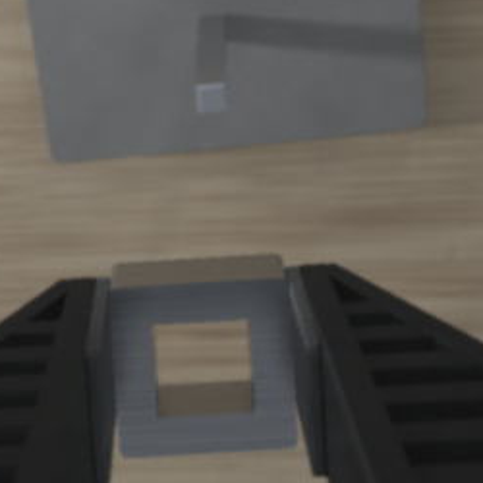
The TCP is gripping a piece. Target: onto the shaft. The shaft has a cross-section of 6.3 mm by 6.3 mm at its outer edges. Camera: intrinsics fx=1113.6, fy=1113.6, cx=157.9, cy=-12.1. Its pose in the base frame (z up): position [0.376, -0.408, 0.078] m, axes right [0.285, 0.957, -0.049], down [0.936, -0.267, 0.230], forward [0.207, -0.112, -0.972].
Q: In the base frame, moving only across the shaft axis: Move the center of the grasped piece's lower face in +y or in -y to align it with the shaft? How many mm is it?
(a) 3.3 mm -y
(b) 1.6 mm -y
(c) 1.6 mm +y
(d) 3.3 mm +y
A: c

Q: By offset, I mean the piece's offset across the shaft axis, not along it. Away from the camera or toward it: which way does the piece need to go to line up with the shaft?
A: toward

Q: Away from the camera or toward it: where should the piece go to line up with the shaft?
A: Toward it

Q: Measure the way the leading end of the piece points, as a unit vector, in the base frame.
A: [0.09, -0.07, -0.99]

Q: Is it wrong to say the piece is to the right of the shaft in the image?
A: Yes

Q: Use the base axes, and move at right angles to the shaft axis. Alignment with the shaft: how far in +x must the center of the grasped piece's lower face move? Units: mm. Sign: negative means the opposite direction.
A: -1.7

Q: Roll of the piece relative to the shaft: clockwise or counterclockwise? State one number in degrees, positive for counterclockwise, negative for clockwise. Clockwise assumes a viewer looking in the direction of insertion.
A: -3

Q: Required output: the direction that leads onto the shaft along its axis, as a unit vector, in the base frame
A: [0.00, 0.00, -1.00]

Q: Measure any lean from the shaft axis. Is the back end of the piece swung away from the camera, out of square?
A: No

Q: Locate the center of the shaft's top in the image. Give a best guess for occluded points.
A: (212,99)

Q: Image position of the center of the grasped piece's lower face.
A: (201,338)

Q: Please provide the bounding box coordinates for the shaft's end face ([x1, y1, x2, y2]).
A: [199, 87, 225, 112]

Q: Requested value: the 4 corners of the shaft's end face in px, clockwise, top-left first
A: (199,89), (222,87), (225,109), (201,112)

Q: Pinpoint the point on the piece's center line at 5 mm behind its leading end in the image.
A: (202,356)

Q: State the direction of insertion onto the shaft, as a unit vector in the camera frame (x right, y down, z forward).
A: [0.05, -0.23, 0.97]

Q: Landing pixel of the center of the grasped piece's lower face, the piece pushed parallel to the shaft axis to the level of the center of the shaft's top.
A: (206,109)

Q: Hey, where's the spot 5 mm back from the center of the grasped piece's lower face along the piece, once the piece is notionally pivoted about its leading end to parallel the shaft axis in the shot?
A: (201,360)

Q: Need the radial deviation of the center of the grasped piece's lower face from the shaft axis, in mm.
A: 2.3
